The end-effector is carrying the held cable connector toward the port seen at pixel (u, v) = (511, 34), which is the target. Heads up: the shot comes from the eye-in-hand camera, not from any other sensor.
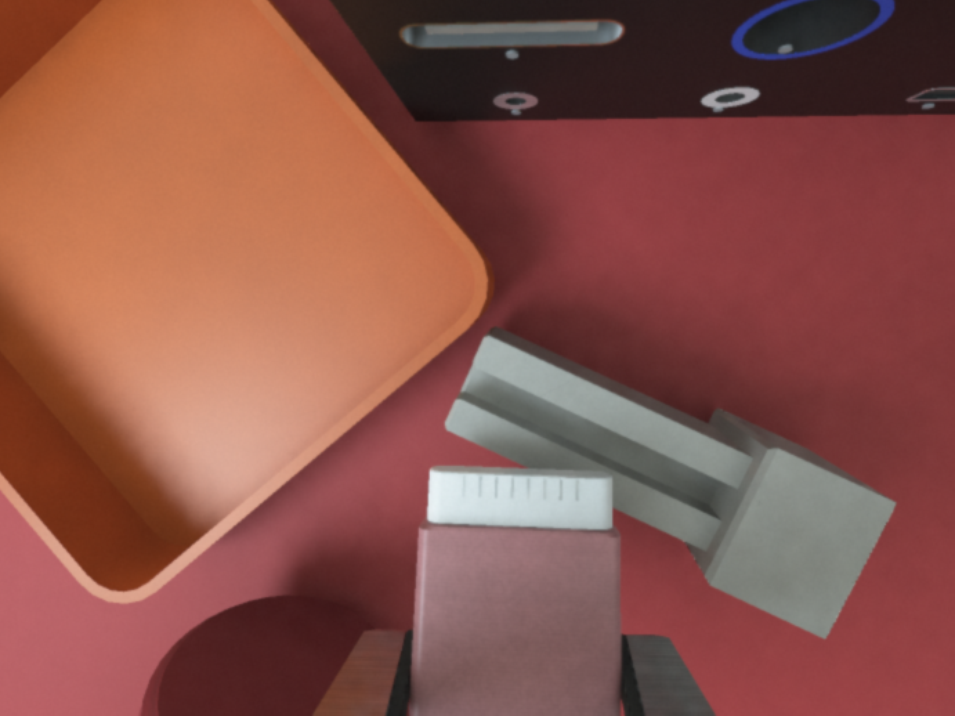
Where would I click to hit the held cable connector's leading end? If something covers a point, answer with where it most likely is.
(520, 471)
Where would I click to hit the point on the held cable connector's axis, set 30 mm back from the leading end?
(515, 654)
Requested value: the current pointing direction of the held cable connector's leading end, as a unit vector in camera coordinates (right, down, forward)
[0.03, -0.99, 0.14]
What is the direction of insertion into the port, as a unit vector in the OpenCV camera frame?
[0.00, -1.00, -0.04]
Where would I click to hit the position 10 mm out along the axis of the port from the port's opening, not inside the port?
(511, 101)
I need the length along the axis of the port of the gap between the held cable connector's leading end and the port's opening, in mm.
71.4 mm
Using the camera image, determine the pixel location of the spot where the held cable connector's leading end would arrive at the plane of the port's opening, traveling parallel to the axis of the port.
(521, 63)
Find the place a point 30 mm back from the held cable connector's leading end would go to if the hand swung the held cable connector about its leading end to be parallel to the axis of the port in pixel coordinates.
(520, 633)
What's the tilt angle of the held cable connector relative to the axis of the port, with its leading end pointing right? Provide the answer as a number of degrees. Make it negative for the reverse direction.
1.5
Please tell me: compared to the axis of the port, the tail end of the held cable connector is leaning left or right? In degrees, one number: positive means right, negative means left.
-1.5
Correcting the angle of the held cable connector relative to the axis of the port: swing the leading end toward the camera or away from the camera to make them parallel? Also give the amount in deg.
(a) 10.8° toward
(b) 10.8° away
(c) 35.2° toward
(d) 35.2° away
a
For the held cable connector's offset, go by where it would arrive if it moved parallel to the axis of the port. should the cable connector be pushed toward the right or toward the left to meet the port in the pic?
toward the left
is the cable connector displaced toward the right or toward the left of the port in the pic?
toward the right
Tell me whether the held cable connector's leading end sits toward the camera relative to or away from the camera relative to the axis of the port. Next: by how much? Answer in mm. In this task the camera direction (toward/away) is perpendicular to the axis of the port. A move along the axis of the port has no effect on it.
Away, 10.2 mm
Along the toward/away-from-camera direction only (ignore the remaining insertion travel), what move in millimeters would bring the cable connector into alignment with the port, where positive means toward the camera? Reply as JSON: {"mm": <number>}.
{"mm": 10.2}
